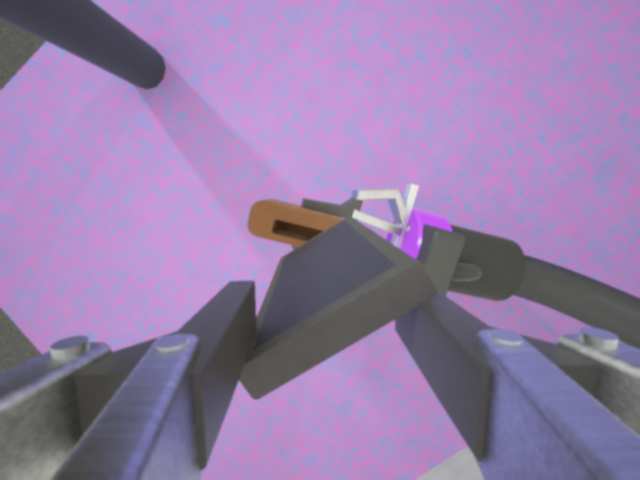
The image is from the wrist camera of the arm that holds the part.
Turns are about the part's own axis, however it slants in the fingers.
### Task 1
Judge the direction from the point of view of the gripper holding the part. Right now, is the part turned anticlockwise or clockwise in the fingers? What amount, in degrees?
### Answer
Anticlockwise, 31.4°
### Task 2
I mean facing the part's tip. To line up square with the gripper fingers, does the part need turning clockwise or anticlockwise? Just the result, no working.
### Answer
Anticlockwise
